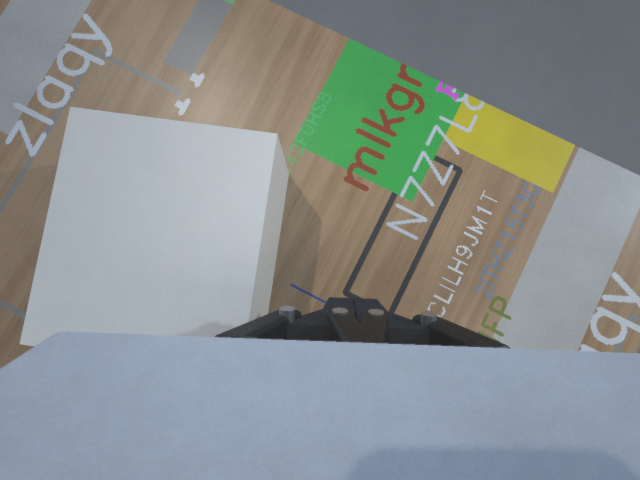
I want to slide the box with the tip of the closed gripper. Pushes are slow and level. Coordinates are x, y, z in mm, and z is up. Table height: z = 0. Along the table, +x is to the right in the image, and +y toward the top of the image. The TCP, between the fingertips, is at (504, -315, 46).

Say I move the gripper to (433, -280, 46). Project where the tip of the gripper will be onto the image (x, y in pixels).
(148, 230)

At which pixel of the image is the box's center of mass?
(177, 244)

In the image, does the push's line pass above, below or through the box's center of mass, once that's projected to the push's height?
Through it

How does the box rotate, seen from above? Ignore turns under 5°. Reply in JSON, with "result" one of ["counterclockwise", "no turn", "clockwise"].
{"result": "no turn"}
